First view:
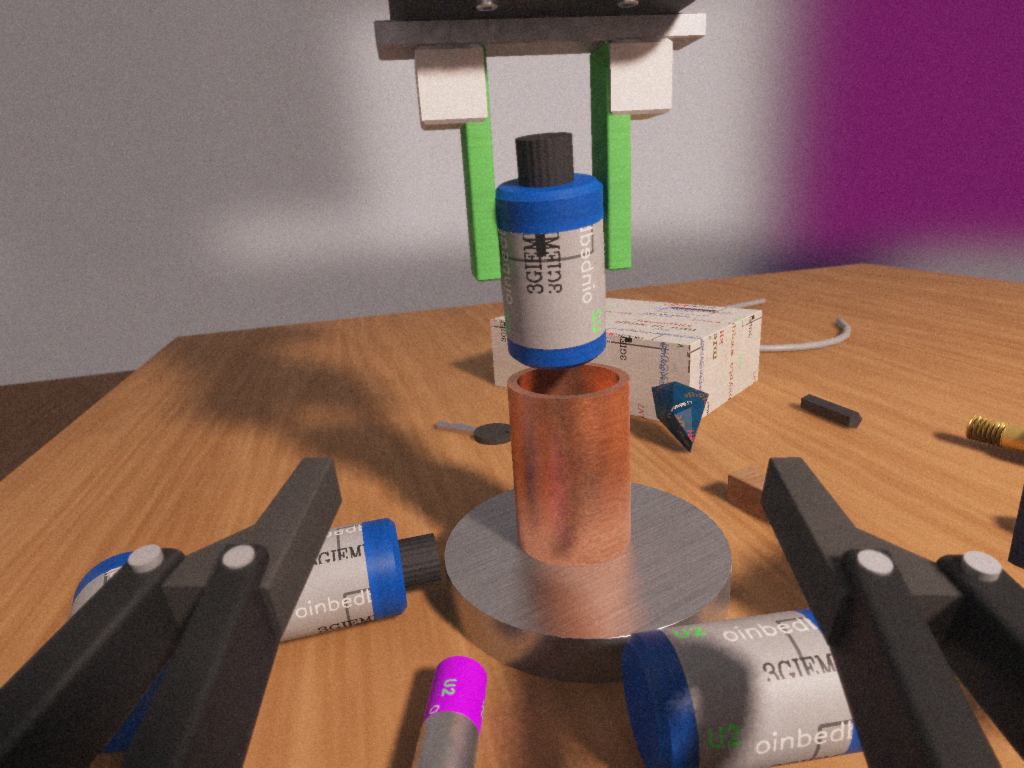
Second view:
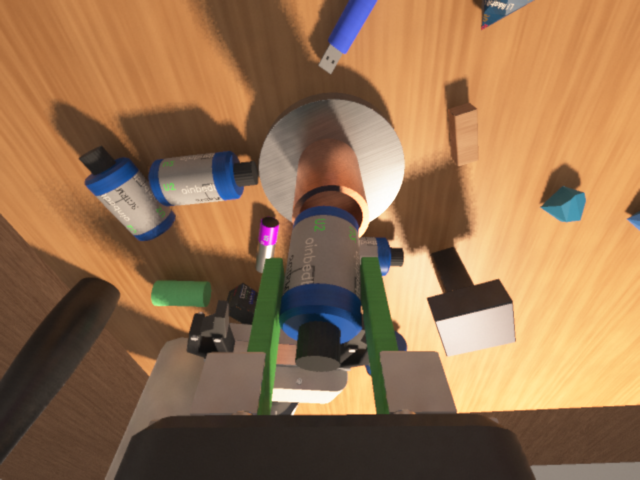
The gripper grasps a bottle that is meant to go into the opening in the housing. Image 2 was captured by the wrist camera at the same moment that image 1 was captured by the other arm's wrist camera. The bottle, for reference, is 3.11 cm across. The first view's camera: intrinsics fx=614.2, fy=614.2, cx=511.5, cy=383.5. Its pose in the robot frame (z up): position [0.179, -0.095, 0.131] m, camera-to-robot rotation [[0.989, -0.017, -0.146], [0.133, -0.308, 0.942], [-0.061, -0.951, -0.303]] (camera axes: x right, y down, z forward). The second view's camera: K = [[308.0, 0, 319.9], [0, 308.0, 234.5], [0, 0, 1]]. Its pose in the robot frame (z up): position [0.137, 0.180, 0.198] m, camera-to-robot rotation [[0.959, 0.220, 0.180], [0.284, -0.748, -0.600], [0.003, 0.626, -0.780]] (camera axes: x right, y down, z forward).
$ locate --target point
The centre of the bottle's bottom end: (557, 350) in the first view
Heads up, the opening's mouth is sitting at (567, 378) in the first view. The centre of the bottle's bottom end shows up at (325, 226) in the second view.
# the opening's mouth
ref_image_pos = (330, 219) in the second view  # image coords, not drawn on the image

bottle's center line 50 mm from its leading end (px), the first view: (546, 189)
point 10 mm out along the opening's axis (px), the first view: (566, 348)
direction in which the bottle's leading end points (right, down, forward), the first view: [0.09, 0.88, 0.47]
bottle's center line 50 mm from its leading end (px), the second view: (319, 325)
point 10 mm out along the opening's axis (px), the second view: (331, 231)
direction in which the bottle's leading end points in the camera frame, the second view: [0.06, -0.75, 0.66]
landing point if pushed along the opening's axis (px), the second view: (325, 215)
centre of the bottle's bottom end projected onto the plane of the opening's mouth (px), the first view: (558, 377)
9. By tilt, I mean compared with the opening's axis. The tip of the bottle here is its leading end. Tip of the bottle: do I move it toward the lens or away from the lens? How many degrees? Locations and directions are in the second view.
Away from the lens, 10°
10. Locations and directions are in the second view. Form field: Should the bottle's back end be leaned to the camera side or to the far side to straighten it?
The back end should be leaned 10° to the camera side.
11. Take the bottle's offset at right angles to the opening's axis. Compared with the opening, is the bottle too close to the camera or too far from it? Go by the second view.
Too close
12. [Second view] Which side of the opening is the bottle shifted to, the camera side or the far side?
The camera side, 2.2 mm.
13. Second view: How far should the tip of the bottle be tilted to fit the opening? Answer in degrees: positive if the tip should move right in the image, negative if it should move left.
-4°
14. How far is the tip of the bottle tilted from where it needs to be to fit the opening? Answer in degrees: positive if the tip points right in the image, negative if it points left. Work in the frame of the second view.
+4°
